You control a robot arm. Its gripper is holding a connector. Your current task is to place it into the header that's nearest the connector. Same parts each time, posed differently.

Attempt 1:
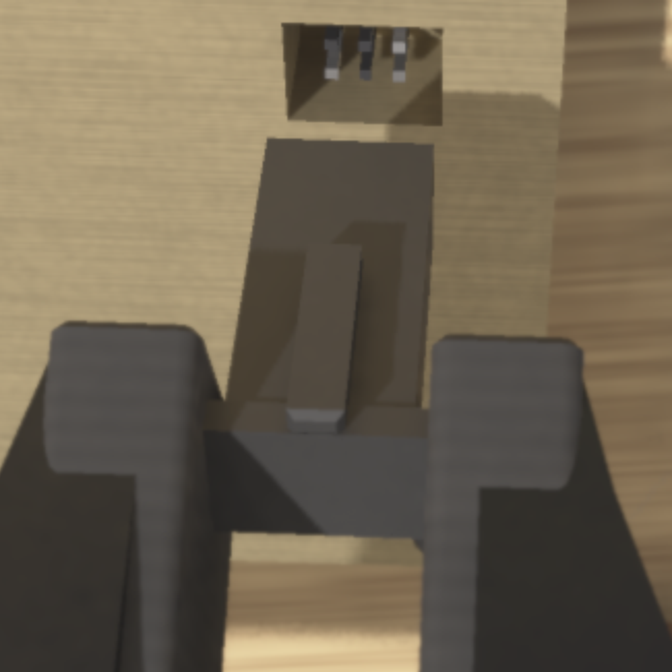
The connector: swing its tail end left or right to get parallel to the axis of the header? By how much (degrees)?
0°
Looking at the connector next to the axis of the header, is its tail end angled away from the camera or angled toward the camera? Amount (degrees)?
Away, 1°
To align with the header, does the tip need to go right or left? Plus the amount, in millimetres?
Left, 0.1 mm
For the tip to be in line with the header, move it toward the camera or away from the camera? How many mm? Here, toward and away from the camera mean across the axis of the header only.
0.0 mm

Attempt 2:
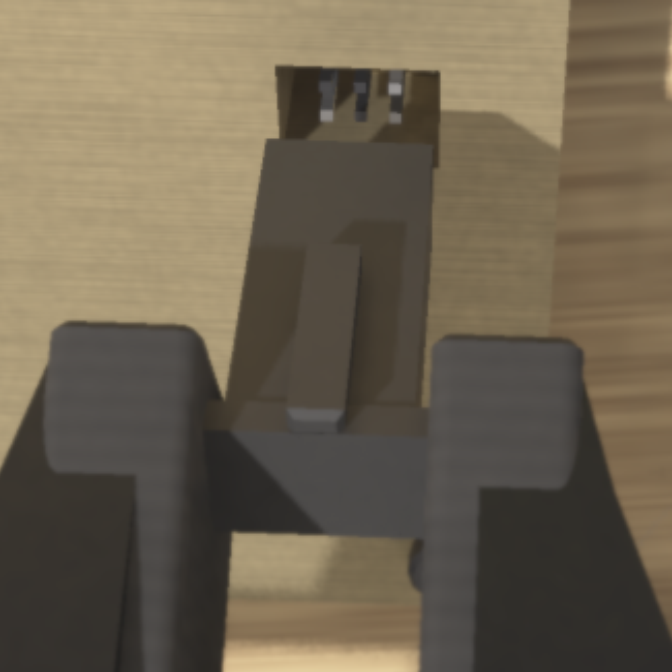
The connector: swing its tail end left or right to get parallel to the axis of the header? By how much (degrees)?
0°
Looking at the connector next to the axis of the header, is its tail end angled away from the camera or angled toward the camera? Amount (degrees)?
0°
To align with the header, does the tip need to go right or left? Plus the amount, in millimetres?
0.0 mm
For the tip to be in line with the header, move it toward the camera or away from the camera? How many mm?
0.0 mm

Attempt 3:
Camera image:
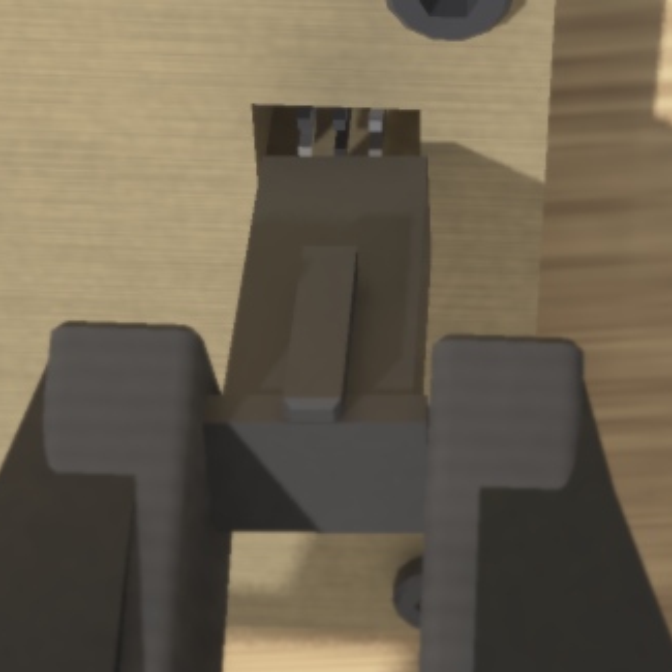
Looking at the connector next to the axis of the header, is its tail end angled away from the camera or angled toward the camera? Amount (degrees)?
Toward, 6°
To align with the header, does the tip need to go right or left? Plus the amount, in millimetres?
Left, 0.9 mm
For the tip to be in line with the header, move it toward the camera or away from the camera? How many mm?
Toward, 1.1 mm

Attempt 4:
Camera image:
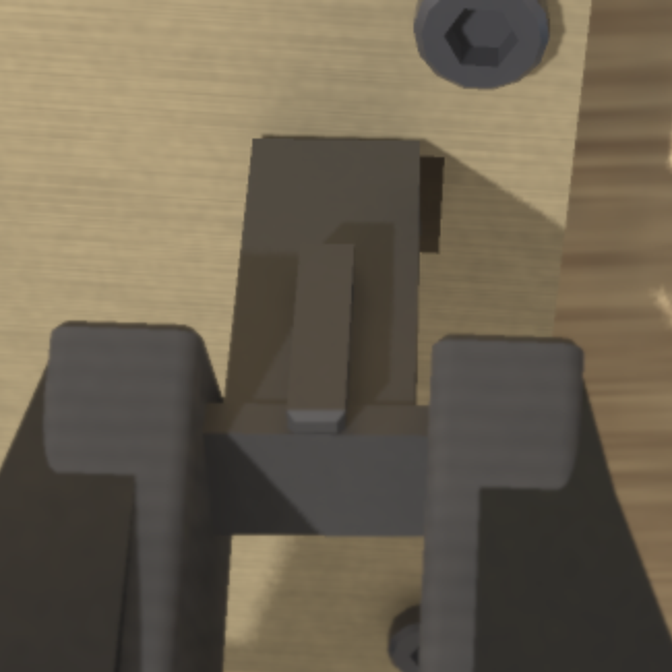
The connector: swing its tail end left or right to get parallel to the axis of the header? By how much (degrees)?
Left, 2°
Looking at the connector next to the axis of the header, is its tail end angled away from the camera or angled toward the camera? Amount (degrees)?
0°
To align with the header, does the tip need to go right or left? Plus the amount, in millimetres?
Right, 1.2 mm
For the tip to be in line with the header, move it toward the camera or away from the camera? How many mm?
Away, 1.2 mm

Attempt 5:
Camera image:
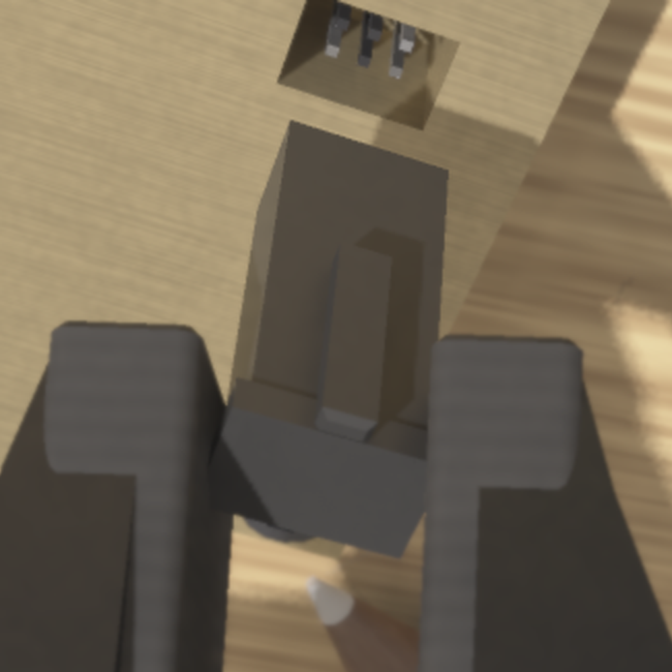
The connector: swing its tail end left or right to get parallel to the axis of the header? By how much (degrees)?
0°
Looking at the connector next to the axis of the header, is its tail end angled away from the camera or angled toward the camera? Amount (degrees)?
0°
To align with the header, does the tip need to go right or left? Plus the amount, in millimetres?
0.0 mm
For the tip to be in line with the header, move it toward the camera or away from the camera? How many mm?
Away, 0.1 mm

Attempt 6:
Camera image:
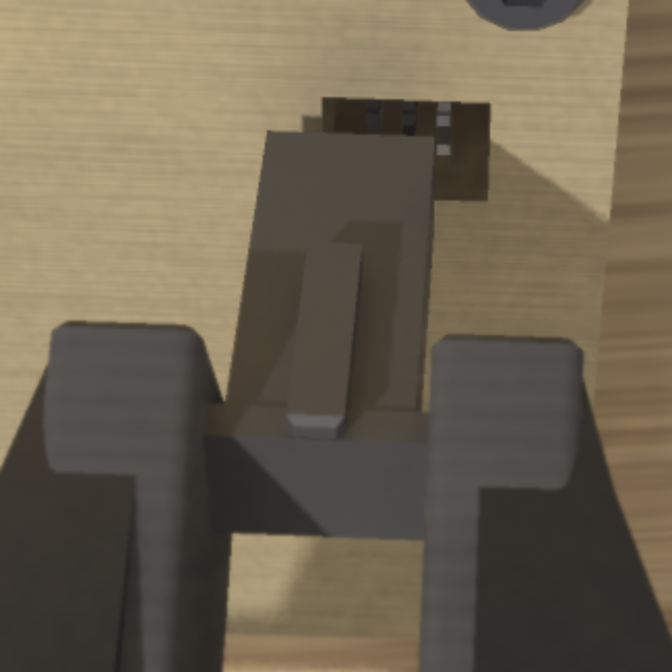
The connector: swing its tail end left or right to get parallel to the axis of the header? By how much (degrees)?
0°
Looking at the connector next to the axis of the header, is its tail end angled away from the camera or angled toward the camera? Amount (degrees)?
Away, 2°
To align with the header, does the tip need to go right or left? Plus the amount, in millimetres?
Right, 2.8 mm

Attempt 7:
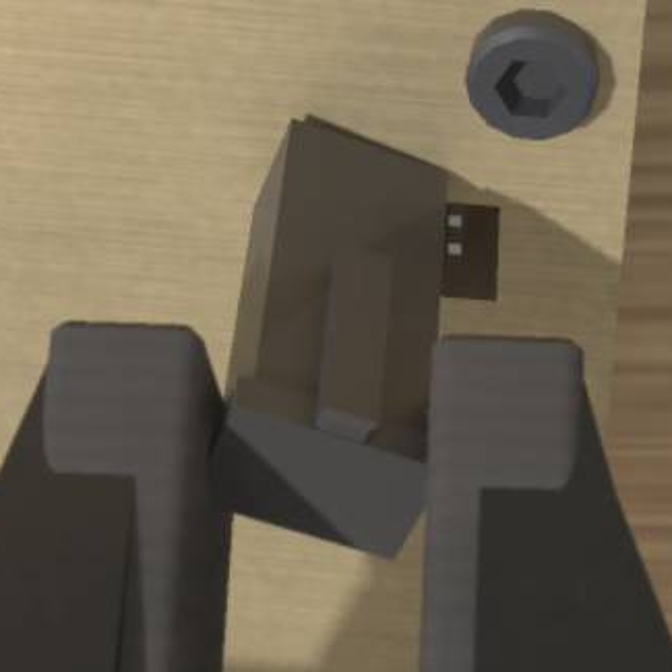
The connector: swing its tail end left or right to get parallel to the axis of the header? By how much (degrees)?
Left, 5°
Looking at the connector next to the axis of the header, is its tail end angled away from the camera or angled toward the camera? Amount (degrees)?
Away, 1°
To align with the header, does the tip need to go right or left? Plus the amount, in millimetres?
Right, 4.4 mm
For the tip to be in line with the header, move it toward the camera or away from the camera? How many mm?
Away, 3.5 mm

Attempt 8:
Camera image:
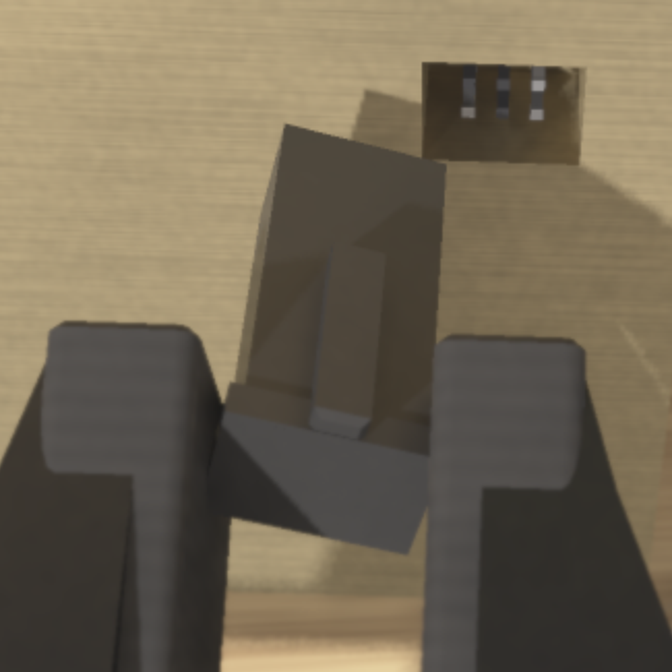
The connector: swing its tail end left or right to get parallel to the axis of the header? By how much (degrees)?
0°
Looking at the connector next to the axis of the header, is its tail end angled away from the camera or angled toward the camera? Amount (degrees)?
0°
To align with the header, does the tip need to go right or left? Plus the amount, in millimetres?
Right, 8.1 mm
